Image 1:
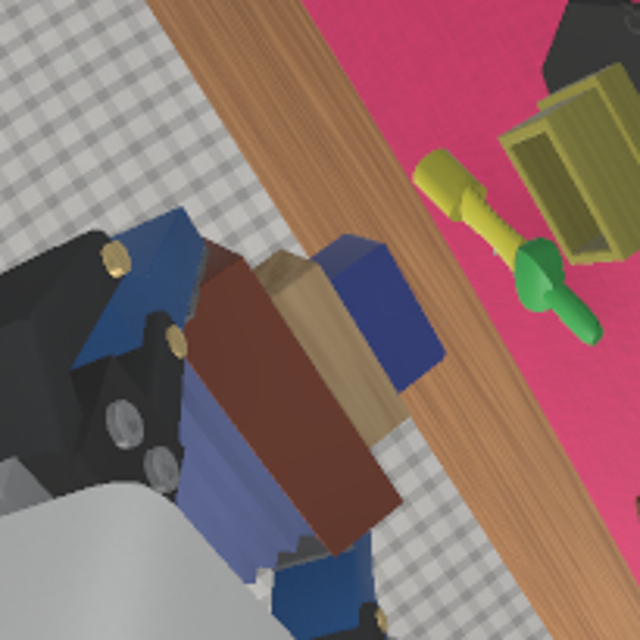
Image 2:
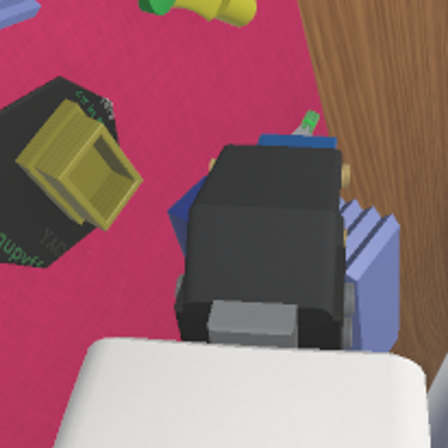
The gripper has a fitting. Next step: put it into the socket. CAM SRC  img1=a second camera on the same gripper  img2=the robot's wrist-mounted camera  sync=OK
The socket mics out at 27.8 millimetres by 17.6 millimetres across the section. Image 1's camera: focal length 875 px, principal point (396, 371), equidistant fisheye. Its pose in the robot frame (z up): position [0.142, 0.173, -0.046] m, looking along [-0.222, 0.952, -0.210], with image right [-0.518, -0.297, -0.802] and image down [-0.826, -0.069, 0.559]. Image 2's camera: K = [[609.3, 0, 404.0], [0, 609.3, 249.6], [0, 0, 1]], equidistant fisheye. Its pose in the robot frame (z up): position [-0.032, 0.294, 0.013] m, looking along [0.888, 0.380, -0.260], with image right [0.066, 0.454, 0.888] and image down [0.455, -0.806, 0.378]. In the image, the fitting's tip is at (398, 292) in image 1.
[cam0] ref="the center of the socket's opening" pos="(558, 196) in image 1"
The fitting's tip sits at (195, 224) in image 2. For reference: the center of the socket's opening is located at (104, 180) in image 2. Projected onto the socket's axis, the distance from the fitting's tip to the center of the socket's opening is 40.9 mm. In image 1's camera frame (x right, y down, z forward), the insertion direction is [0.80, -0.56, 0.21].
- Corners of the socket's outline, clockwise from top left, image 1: (508, 146), (544, 132), (610, 250), (569, 254)
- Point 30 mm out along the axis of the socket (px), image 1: (447, 270)
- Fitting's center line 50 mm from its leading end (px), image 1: (194, 446)
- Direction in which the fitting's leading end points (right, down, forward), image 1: [0.77, -0.60, 0.22]
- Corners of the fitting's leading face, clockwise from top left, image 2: (166, 211), (203, 176), (221, 236), (189, 269)
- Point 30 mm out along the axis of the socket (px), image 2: (166, 211)
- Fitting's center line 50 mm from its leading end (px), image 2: (332, 291)
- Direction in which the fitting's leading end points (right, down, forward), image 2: [-0.88, -0.37, 0.31]
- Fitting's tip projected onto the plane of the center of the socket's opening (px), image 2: (108, 180)
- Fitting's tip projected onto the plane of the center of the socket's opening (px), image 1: (552, 190)

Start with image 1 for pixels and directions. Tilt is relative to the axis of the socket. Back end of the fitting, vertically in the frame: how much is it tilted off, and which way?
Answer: 2.7°, down

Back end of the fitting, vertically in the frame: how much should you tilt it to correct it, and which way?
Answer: 2.7°, up

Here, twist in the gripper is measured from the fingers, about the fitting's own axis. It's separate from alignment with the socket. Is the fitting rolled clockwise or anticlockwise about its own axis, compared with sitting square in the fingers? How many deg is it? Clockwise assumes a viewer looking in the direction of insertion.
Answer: Anticlockwise, 10.6°

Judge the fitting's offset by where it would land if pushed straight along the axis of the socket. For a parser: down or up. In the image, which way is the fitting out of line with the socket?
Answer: up

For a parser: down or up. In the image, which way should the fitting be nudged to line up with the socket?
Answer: down

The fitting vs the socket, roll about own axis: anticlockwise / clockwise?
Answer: Clockwise

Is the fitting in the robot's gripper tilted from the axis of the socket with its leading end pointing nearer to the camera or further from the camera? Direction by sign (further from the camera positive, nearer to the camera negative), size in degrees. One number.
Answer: 0.6

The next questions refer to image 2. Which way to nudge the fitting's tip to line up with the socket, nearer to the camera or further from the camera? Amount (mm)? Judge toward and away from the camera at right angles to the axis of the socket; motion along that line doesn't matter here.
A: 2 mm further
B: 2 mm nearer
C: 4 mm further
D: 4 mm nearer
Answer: B

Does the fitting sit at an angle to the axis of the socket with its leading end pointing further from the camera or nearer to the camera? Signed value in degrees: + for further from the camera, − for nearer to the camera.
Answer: 2.8

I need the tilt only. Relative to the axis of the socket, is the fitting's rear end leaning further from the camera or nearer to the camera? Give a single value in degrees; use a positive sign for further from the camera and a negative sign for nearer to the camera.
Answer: -2.8
